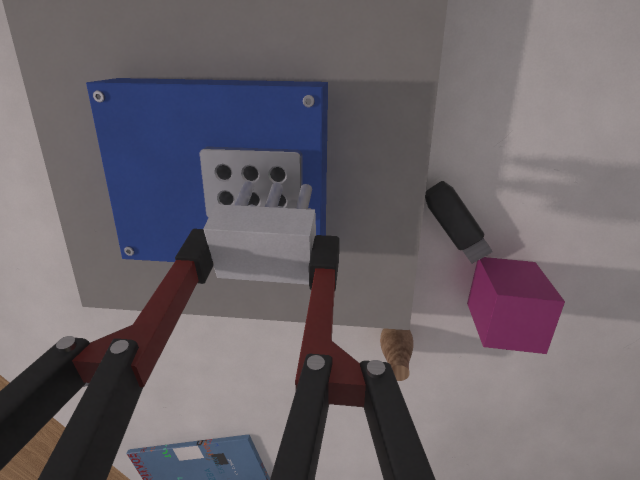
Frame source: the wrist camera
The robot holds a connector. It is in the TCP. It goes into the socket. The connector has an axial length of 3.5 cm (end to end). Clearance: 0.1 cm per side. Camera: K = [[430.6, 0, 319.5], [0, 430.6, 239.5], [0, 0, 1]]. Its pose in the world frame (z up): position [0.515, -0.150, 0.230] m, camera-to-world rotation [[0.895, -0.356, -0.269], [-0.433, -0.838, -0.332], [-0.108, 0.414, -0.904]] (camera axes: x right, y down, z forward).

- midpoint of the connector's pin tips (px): [278, 199]
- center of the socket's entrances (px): [251, 187]
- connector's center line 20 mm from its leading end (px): [268, 230]
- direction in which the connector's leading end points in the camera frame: [0.12, -0.68, 0.73]
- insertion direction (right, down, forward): [0.11, -0.41, 0.90]
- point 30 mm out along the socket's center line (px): [231, 211]
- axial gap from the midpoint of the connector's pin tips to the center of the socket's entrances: 10.2 mm
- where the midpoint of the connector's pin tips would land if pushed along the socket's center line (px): [283, 191]
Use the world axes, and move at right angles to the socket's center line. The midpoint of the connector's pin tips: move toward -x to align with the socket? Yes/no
yes
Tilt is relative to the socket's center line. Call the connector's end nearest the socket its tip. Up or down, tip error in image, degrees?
Up 18°
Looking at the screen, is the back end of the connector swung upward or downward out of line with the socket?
downward
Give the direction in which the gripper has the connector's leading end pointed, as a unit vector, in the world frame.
[0.15, 0.27, -0.95]
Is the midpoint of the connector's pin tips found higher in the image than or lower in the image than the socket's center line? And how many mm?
lower, 1.5 mm
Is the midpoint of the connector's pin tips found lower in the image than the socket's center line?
yes
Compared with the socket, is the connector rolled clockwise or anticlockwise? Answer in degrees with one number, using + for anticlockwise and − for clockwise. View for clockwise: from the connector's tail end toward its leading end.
0
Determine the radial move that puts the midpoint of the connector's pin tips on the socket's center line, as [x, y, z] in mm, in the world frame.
[-12.2, 7.6, 0.0]
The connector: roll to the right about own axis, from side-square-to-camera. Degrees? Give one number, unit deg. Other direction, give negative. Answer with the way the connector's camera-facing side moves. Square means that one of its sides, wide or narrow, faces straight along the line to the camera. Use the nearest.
-19
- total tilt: 18 degrees
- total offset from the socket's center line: 14.4 mm
